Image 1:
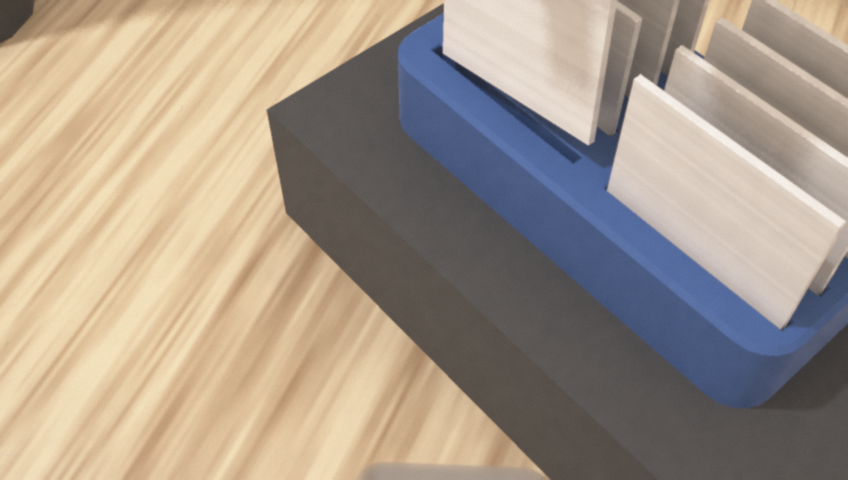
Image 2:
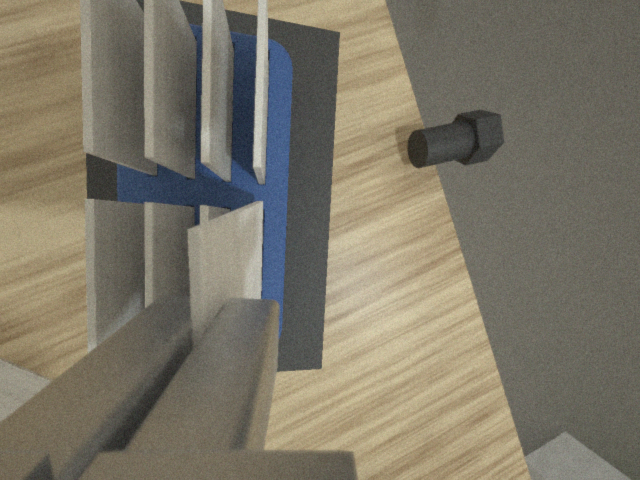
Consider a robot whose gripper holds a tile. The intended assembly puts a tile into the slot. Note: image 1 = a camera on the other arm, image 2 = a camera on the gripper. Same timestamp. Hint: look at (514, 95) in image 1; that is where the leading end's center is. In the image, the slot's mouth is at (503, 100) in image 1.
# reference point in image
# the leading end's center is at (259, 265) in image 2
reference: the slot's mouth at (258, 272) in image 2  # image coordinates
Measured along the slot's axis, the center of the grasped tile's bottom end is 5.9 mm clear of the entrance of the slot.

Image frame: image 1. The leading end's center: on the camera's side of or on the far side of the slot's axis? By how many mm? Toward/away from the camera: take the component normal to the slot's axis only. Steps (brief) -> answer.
Leading end at (514, 95), slot at (503, 100)
Gap along the axis ≈ 5.9 mm
Pushed straight in, it lands at (512, 109)
Its miss has a component of 8.3 px towards the camera
Scale that way ≈ 2.54 px/mm
Offset = 8.3 / 2.54 = 3.3 mm
Answer: 3.3 mm to the camera's side
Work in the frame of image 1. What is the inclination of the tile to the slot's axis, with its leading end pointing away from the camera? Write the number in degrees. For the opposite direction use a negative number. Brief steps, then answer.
If it were straight, the tile would be seen about 44° from end-on
It's seen about 55° from end-on
Its tail end leans 55 - 44 = 11° away from the camera, so its leading end points towards the camera
Answer: -11
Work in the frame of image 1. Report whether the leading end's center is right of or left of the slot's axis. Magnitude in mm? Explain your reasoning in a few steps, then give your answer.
Leading end at (514, 95), slot at (503, 100)
Gap along the axis ≈ 5.9 mm
Pushed straight in, it lands at (512, 109)
Its miss has a component of 9.8 px right
Scale that way ≈ 3.46 px/mm
Offset = 9.8 / 3.46 = 2.8 mm
Answer: 2.8 mm right
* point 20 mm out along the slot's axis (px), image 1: (508, 50)
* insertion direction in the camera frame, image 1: [0.01, 0.58, 0.82]
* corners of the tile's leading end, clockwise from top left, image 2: (257, 201), (263, 201), (260, 323), (255, 323)
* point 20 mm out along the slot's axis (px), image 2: (256, 282)
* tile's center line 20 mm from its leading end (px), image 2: (250, 281)
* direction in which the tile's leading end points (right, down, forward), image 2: [-0.06, -0.22, 0.97]
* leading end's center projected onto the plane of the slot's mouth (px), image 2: (259, 263)
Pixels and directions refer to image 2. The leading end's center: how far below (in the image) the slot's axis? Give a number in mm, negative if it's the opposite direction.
-4.3
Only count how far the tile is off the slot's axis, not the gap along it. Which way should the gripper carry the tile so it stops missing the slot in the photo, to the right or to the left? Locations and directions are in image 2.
It should carry it to the left.
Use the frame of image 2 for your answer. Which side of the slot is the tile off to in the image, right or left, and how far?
Right, 0.8 mm
